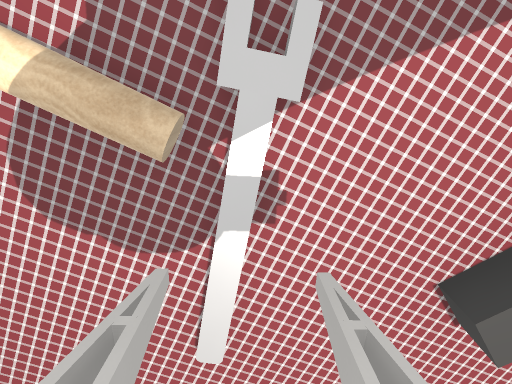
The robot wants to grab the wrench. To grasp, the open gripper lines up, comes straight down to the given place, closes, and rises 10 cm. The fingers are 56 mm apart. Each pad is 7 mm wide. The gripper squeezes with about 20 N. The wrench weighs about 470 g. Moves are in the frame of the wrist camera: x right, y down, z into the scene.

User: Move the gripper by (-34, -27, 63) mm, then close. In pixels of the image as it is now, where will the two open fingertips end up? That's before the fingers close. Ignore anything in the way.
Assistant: (143, 199) and (238, 203)

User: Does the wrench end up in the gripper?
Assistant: No

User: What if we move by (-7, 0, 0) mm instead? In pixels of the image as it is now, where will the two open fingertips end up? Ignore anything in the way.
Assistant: (151, 276) and (299, 279)

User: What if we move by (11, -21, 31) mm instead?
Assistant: (211, 214) and (326, 217)

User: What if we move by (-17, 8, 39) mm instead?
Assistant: (158, 269) and (268, 272)

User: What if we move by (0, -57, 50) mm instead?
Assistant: (195, 144) and (297, 148)
